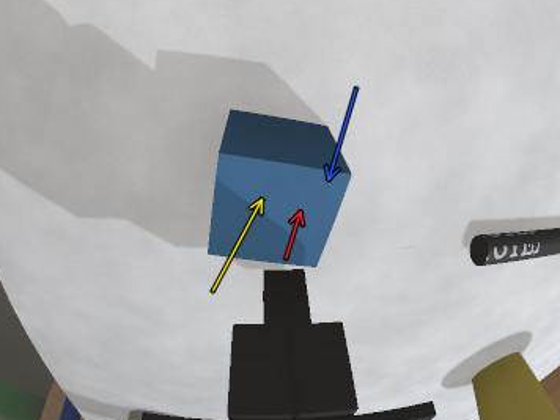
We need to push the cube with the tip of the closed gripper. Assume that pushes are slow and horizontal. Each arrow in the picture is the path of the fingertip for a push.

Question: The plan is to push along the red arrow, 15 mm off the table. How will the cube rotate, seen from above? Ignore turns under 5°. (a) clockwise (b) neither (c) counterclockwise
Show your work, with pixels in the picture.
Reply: The push goes from (285, 258) to (300, 211).
In the picture, it goes mostly up.
The center of mass is at (272, 185). Projected to the push's height, it's at (271, 181).
The push's line passes right of the center of mass.
Pushing up, right of the center of mass, turns it counterclockwise.
Answer: c
